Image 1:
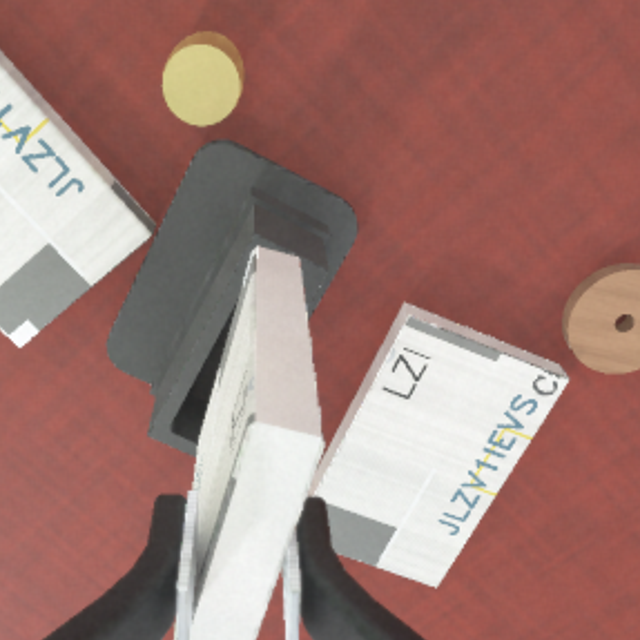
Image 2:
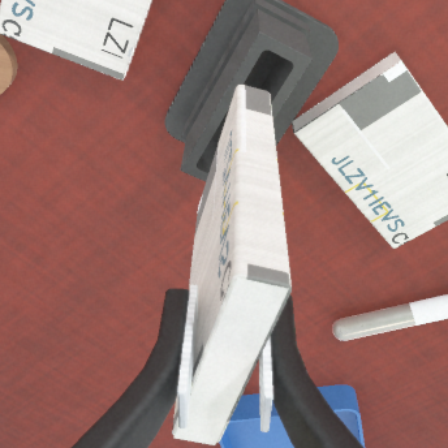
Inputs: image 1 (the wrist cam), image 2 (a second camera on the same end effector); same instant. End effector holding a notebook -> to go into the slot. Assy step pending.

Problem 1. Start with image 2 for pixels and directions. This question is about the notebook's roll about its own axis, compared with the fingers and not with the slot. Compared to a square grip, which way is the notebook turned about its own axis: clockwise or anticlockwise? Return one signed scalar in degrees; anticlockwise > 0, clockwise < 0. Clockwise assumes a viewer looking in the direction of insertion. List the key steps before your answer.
Across its tip, its midline runs from (216, 151) to (246, 159)
Square in the fingers, that would run from (216, 154) to (247, 155)
So it's rolled about 14° clockwise
=> -14

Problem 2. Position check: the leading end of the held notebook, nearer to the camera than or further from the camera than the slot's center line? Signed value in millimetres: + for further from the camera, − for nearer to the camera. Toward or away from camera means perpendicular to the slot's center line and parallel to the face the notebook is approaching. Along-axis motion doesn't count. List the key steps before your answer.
Image 2: tip at (231, 155), slot at (242, 118)
Image 1: tip at (247, 356), slot at (233, 357)
Let g be the gap along the axis, d the offset away from image 2's camera, and s the offset to the right in image 2
s ≈ -4.4 mm
In image 2 it looks 15.6 mm out along the axis: 0.46 g + 0.89 d + 0.02 s = 15.6
In image 1 it looks -0.5 mm out along the axis: 0.41 g - 0.91 d + 0.06 s = -0.5
Solving: g = 18.0 mm, d = 8.3 mm
=> 8.3

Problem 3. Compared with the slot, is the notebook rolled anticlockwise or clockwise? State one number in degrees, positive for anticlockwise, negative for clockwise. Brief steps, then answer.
Across its tip, its midline runs from (216, 151) to (246, 159)
Matched to the slot, that would run from (217, 149) to (245, 161)
So it's rolled about 12° anticlockwise
=> 12

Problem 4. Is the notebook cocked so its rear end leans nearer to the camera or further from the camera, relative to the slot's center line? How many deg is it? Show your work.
If it were straight, the notebook would be seen about 31° from end-on
It's seen about 32° from end-on
Its rear end leans 32 - 31 = 1° further from the camera, so its tip points nearer to the camera
=> 1° further

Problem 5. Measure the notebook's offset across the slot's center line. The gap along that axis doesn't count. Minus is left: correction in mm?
4.4 mm

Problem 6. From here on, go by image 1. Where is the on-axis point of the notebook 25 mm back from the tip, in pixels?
(245, 394)

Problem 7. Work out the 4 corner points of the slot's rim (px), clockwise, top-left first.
(261, 255), (306, 278), (208, 449), (167, 430)

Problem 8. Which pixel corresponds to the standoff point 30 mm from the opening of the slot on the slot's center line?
(231, 400)

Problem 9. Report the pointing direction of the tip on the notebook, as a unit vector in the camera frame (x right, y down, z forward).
[0.01, -0.45, 0.89]

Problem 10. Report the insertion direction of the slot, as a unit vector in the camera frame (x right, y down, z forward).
[0.01, -0.46, 0.89]

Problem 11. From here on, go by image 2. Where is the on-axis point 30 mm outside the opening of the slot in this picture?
(242, 153)

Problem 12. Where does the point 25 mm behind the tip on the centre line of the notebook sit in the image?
(230, 189)

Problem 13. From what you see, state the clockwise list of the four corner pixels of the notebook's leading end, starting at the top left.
(238, 83), (270, 92), (225, 217), (197, 210)

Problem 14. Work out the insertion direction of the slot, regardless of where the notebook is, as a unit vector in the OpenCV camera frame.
[0.02, -0.50, 0.87]

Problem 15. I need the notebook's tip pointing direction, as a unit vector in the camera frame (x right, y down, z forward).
[0.02, -0.50, 0.86]

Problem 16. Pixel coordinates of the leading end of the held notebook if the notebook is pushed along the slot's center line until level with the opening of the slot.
(232, 134)

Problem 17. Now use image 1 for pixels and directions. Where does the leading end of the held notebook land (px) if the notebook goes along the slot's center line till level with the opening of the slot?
(247, 333)
